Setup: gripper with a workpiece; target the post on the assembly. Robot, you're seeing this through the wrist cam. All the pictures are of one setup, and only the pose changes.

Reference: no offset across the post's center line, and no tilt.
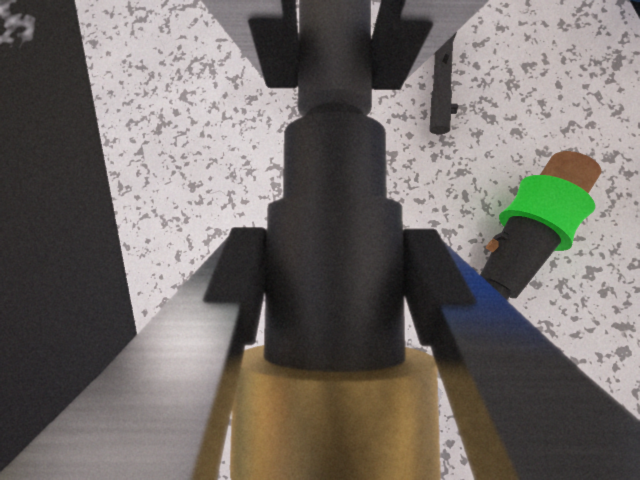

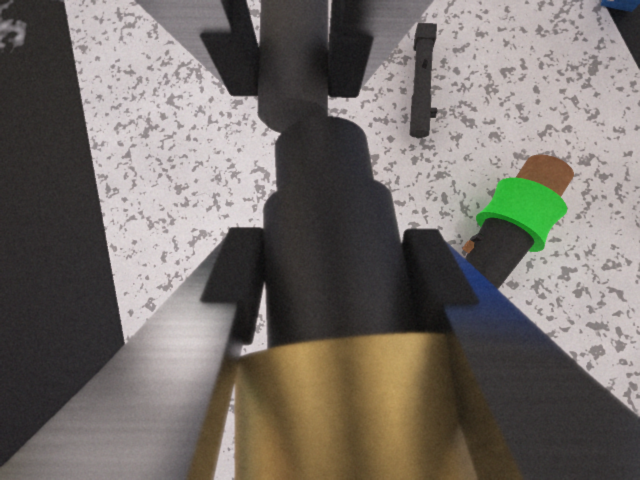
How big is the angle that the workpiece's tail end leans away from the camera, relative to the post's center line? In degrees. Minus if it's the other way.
-16
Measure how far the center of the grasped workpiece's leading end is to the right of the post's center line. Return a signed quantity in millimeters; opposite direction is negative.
+7
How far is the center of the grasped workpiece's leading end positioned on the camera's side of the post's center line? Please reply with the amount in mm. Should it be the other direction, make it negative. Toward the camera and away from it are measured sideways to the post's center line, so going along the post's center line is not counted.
-3
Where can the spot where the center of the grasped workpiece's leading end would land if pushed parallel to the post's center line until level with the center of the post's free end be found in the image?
(321, 129)
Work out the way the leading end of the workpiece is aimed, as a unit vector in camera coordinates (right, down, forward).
[-0.09, -0.92, 0.39]
